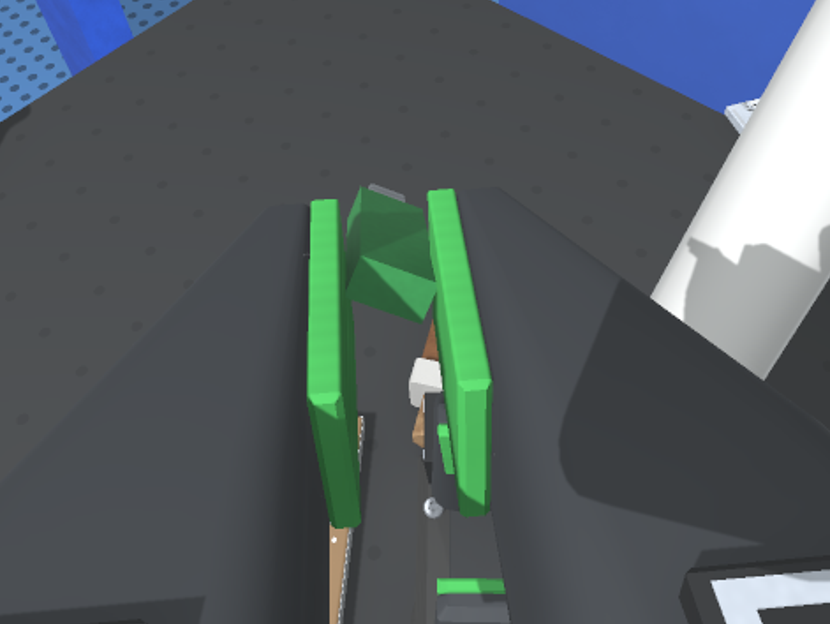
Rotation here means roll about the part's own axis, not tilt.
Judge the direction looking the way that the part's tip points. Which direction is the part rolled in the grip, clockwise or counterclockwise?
Clockwise
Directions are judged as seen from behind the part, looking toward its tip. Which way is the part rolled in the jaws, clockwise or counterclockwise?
Clockwise
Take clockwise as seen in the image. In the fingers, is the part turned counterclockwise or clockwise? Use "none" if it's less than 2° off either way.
Clockwise
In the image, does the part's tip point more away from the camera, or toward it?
Away
